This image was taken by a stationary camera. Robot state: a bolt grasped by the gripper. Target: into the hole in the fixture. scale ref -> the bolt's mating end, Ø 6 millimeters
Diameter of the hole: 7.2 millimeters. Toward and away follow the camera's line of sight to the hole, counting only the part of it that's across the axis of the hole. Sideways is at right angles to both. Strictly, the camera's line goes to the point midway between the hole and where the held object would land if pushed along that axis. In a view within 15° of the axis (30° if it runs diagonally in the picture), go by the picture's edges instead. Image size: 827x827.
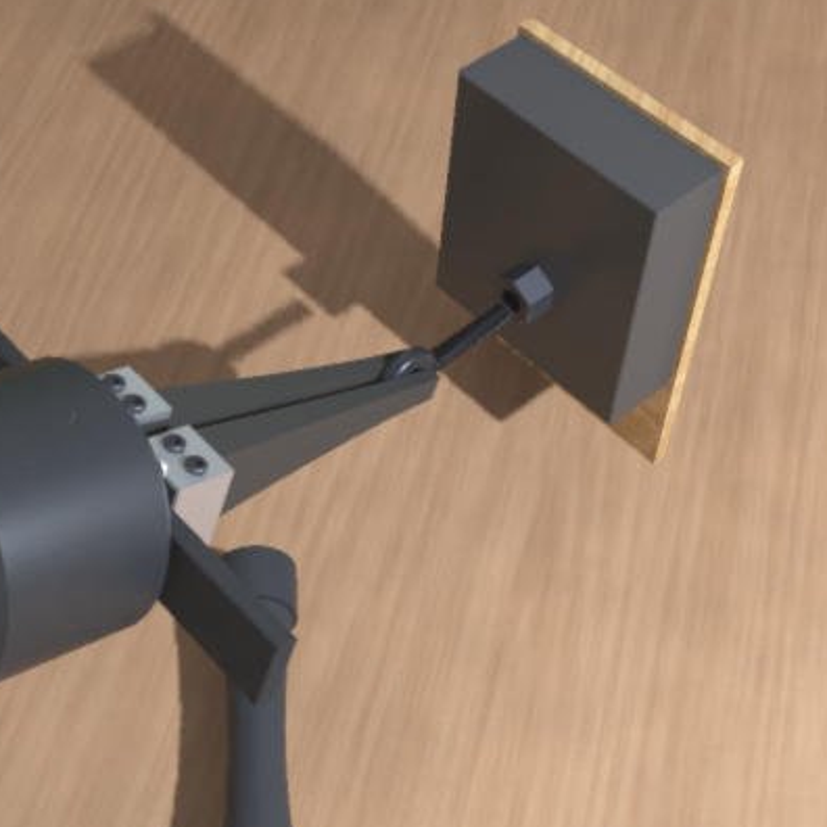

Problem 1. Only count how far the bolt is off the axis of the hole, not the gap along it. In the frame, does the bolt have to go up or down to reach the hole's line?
It has to go up in the frame.

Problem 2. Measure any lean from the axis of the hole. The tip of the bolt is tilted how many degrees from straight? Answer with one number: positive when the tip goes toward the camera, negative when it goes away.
-3°

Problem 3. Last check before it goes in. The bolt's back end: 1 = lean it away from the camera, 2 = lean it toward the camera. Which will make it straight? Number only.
1
